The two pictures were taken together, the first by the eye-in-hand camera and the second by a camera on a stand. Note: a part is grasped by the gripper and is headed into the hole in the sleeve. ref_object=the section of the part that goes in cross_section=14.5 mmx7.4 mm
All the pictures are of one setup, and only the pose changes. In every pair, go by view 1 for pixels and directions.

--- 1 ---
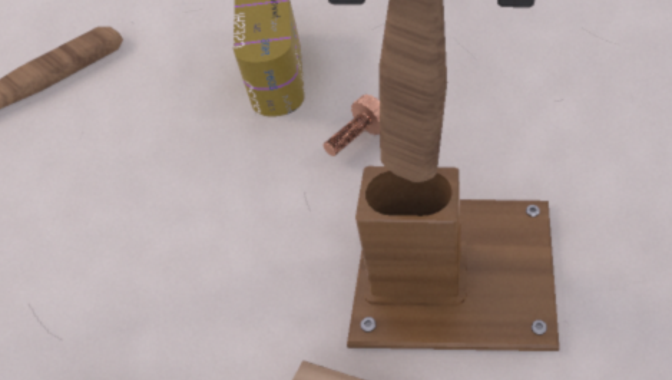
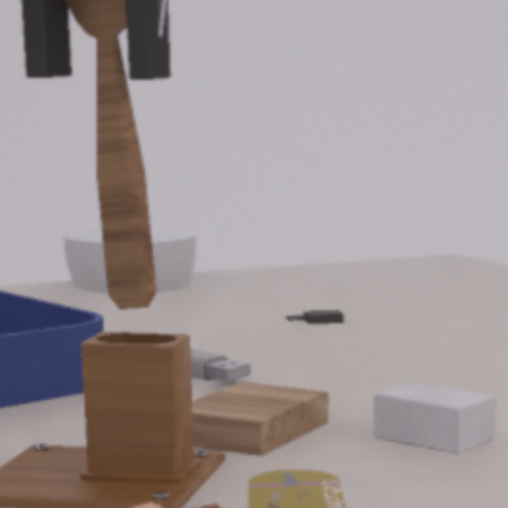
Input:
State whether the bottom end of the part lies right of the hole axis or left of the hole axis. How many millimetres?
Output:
Right, 0.4 mm
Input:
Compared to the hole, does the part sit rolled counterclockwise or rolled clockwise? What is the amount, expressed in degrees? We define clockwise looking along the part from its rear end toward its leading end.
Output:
Clockwise, 20°
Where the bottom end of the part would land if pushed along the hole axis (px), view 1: (410, 192)

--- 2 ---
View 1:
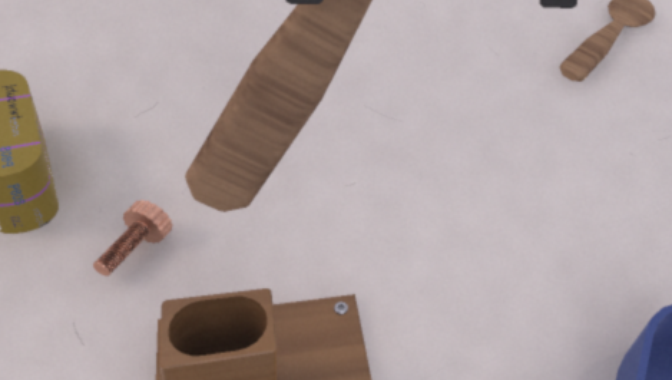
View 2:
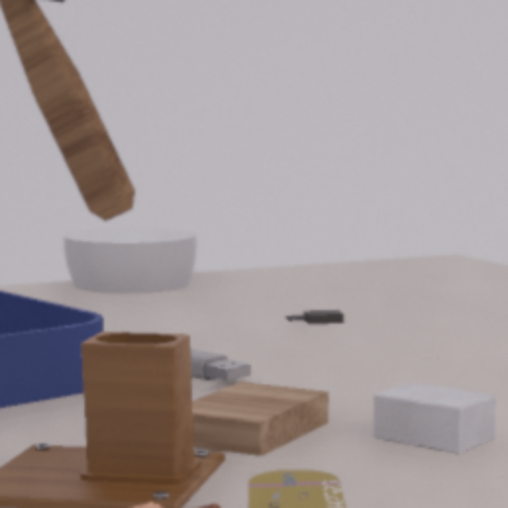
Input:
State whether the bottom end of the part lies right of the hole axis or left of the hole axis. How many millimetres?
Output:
Right, 0.7 mm
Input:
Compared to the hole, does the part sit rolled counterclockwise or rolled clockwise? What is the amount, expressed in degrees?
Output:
Clockwise, 17°
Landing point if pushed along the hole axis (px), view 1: (219, 291)

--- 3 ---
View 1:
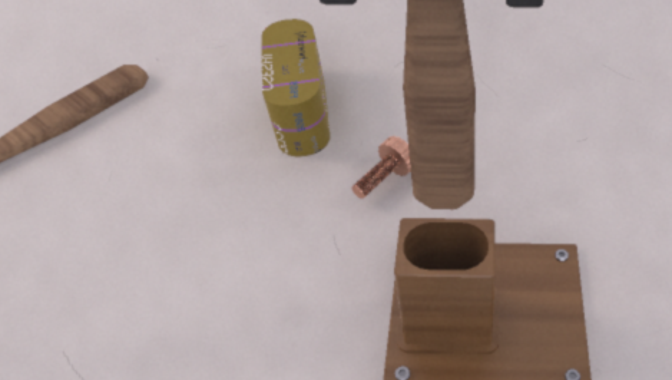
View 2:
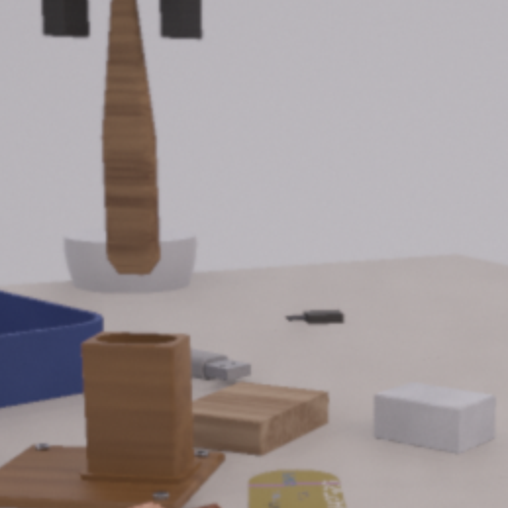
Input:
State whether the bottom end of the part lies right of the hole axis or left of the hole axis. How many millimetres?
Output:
0.0 mm
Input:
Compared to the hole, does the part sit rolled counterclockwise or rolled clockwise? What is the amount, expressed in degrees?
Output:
0°
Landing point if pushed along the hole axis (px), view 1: (446, 245)

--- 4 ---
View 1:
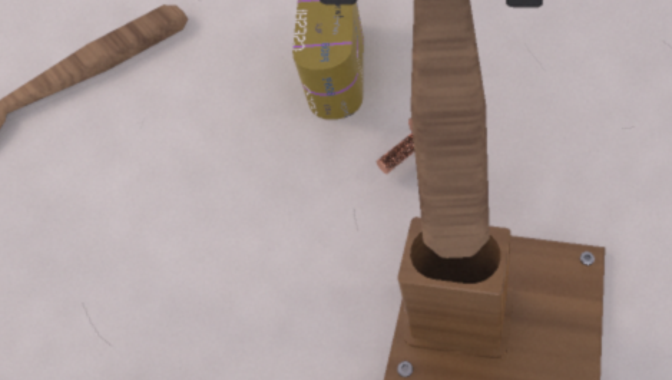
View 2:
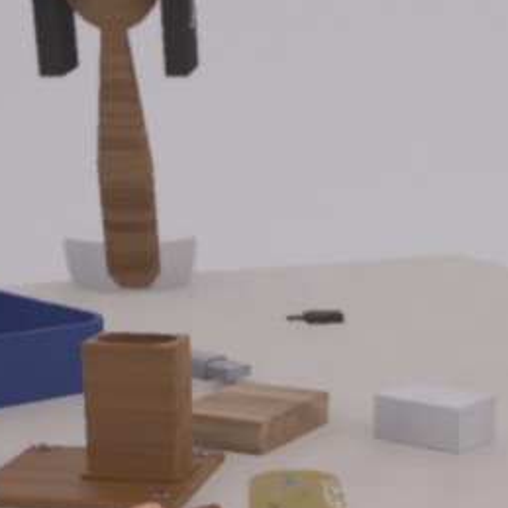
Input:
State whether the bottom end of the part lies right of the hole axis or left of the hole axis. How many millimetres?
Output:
Right, 0.5 mm
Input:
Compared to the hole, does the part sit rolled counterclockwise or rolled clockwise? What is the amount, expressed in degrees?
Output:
Counterclockwise, 11°
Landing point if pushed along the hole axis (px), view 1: (459, 278)

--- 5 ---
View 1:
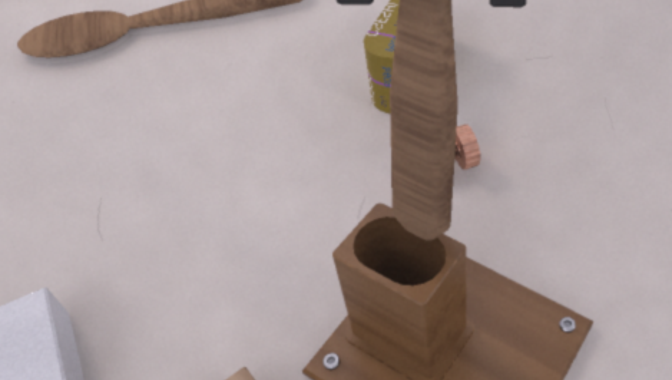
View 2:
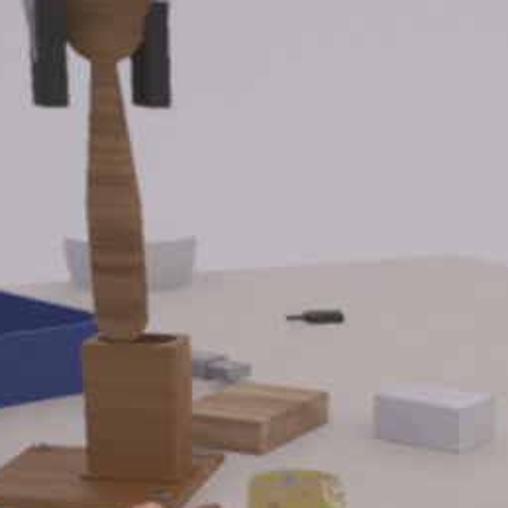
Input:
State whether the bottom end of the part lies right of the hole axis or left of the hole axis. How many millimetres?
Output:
Right, 5.4 mm
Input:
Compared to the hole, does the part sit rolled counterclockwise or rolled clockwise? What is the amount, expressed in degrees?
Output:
Clockwise, 1°
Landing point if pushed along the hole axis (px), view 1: (421, 233)
